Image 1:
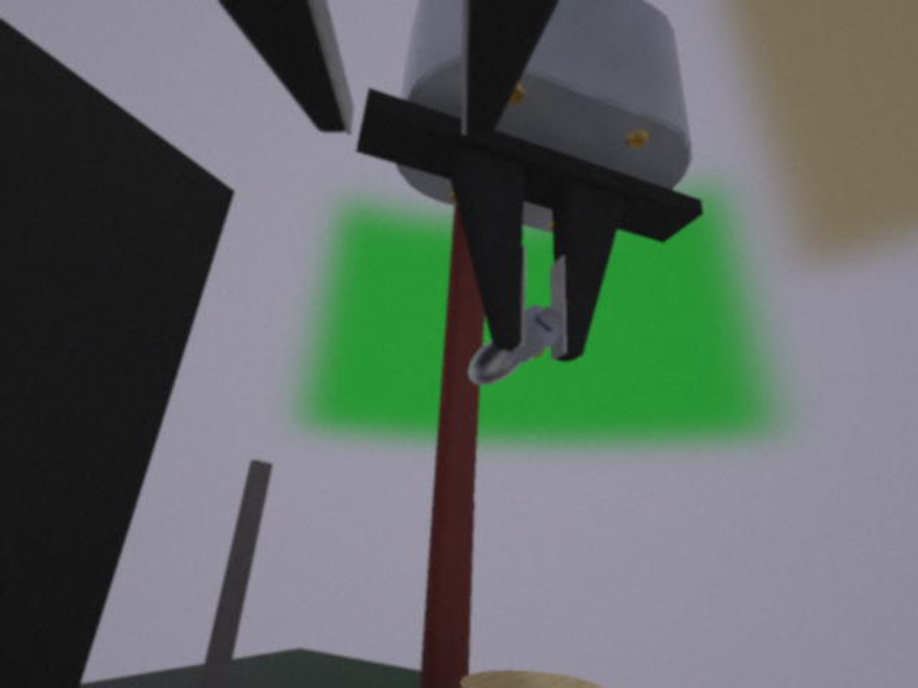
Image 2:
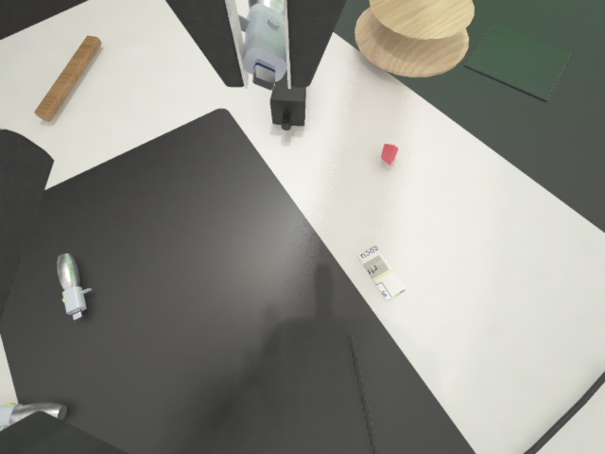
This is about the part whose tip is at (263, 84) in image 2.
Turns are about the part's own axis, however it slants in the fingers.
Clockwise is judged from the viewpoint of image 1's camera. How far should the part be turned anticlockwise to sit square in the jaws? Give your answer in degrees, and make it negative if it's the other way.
29
